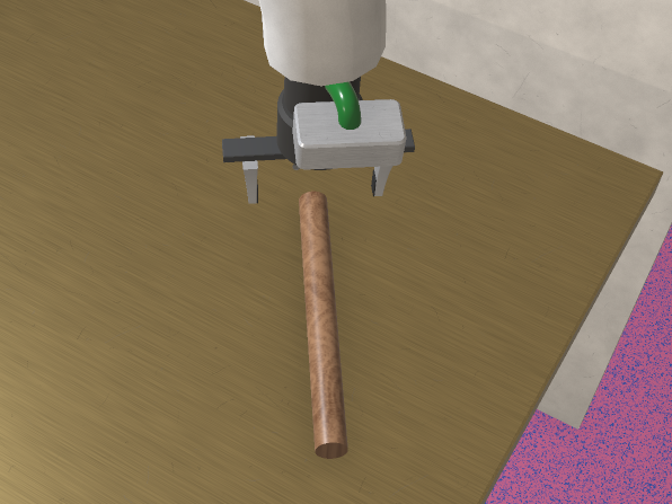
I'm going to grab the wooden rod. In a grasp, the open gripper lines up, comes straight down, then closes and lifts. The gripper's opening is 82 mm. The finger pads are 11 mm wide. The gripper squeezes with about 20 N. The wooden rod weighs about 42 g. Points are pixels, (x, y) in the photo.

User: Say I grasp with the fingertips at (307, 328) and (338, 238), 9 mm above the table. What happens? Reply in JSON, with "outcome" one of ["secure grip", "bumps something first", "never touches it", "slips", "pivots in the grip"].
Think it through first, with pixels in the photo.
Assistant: Way in: a finger hits the wooden rod at (314, 322).
Answer: {"outcome": "bumps something first"}
